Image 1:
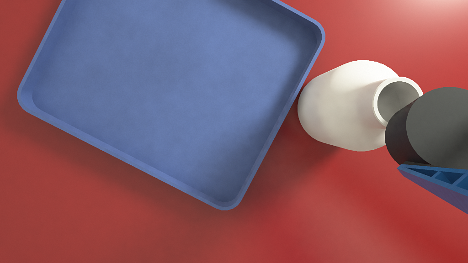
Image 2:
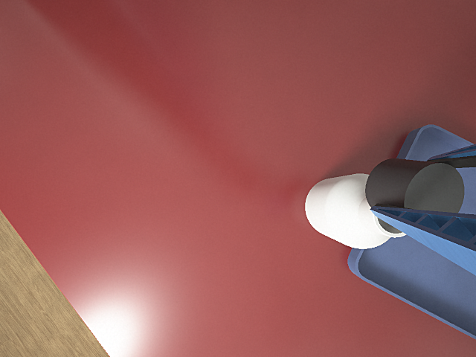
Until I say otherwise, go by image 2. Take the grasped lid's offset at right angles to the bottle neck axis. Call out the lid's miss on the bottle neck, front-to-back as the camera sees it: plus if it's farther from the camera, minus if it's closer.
-7.4 mm
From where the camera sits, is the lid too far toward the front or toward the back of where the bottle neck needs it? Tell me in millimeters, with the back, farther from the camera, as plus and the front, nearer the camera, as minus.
-7.4 mm
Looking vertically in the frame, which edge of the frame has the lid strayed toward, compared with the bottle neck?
The top edge
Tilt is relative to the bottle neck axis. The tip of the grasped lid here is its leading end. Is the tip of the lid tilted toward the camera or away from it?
toward
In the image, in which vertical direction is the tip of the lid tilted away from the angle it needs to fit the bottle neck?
Up
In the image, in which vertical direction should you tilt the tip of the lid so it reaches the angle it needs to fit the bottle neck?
Down
